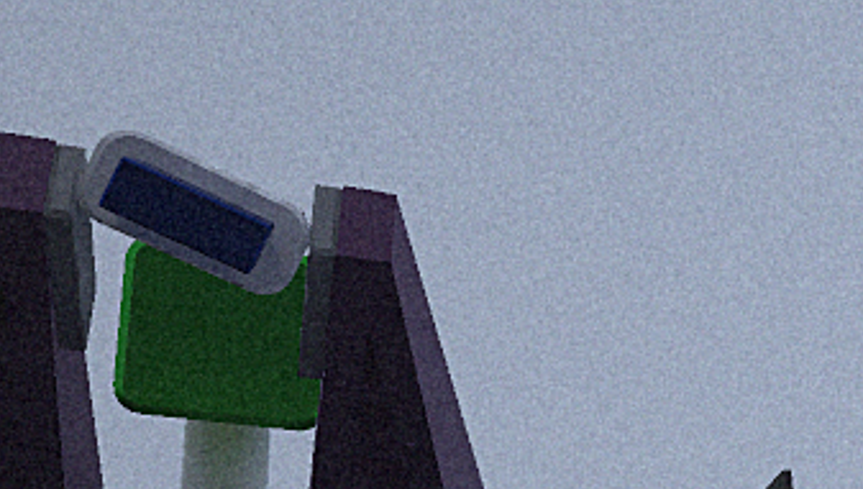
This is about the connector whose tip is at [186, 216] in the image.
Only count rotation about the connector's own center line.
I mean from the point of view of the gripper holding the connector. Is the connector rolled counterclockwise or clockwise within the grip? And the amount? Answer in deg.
Counterclockwise, 19°
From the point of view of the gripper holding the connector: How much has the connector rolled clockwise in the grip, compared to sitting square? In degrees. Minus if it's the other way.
-19
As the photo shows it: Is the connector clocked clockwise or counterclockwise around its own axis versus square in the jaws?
Clockwise
